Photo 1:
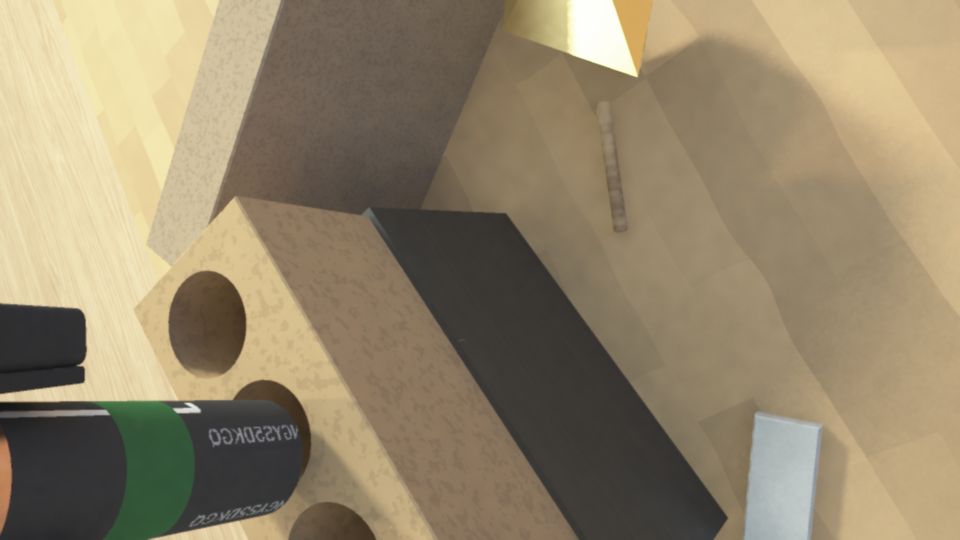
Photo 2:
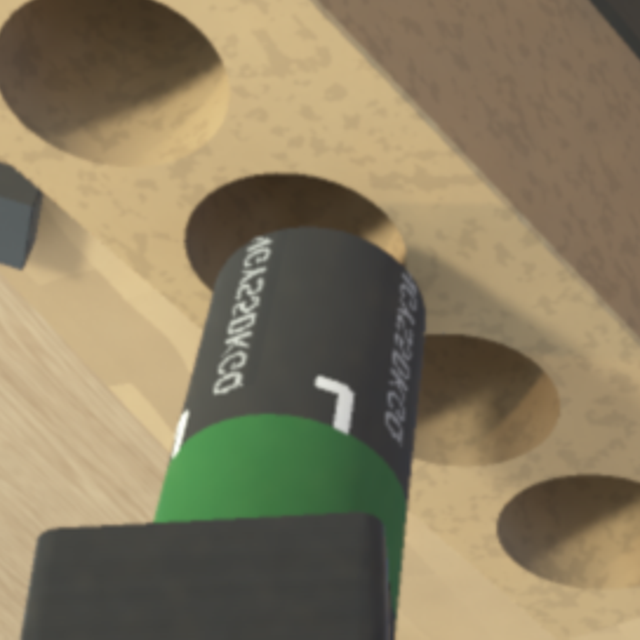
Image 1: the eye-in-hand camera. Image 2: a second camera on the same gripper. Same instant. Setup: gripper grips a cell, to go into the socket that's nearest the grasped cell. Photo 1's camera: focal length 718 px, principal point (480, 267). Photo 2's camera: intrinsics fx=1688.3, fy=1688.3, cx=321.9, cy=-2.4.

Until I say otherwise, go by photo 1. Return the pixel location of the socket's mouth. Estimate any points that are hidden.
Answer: (266, 437)
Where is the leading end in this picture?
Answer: (259, 456)
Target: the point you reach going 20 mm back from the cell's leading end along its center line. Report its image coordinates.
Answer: (171, 466)
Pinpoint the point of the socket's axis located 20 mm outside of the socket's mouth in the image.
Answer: (181, 458)
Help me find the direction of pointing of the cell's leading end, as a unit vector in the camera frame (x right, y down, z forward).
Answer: [0.45, 0.16, 0.88]
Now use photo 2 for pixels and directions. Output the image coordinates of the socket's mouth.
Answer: (294, 252)
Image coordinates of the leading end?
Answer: (319, 308)
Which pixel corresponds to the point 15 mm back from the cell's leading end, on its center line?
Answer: (299, 420)
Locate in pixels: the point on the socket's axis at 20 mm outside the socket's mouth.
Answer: (266, 416)
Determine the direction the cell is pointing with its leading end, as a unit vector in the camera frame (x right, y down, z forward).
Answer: [0.12, -0.52, 0.85]
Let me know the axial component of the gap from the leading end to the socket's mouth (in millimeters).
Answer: 4.8
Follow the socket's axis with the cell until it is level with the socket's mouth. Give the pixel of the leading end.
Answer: (324, 272)
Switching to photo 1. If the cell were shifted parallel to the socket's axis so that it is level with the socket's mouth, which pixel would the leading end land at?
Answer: (277, 451)
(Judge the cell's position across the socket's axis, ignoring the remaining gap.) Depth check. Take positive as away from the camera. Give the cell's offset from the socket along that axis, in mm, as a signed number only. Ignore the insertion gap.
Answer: -2.1
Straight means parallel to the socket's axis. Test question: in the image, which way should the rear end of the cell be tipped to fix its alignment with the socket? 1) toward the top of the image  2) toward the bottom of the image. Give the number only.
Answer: 2
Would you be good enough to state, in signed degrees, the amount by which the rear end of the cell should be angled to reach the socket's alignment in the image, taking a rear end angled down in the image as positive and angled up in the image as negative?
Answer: +7°
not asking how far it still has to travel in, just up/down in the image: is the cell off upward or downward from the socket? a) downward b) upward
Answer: a
